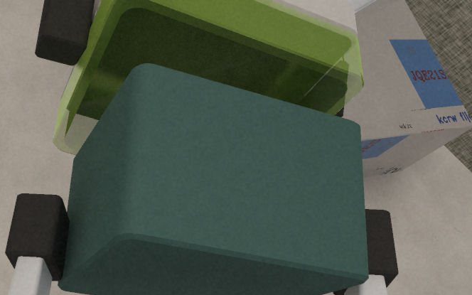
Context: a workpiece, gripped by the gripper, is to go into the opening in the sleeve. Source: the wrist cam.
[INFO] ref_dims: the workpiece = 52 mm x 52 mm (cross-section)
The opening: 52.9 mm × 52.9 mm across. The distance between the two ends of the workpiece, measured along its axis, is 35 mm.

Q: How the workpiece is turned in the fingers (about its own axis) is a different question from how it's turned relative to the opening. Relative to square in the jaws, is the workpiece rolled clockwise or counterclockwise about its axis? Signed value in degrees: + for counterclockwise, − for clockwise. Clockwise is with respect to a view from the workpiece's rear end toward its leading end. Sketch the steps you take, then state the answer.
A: Across its leading end, its midline runs from [102, 118] to [294, 166]
Square in the fingers, that would run from [98, 139] to [311, 148]
So it's rolled about 24° clockwise
Answer: -24

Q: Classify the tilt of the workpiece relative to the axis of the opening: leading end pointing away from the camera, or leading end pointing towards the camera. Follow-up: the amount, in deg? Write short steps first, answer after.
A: If it were straight, the workpiece would be seen about 54° from end-on
It's seen about 63° from end-on
Its rear end leans 63 - 54 = 9° away from the camera, so its leading end points towards the camera
Answer: towards, 9 deg

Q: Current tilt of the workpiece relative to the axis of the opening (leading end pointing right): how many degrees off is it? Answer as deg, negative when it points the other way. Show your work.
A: Leading end at [203, 143]
30 mm back along its center line: [198, 266]
If it were straight, that would be at [199, 258]
The difference has a component of 0.8 px left
At about 4.63 px/mm, that's 0.8 / 4.63 = 0.2 mm
Its rear end leans asin(0.2 / 30) = 0° that way
Answer: 0

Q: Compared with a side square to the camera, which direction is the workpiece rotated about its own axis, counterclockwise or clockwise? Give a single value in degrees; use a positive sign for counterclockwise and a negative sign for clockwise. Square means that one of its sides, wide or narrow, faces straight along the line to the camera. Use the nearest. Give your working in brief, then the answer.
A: Across its leading end, its midline runs from [102, 118] to [294, 166]
Square to the camera, that would run from [98, 140] to [311, 147]
So it's rolled about 25° clockwise
Answer: -25

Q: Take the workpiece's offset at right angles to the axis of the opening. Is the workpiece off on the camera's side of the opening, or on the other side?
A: the other side

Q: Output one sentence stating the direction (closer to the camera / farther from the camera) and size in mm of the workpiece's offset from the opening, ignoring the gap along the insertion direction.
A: The workpiece is 1.0 mm farther from the camera.
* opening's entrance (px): [193, 118]
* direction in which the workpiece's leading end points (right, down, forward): [0.07, -0.94, 0.34]
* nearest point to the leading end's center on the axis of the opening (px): [192, 141]
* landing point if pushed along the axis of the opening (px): [204, 121]
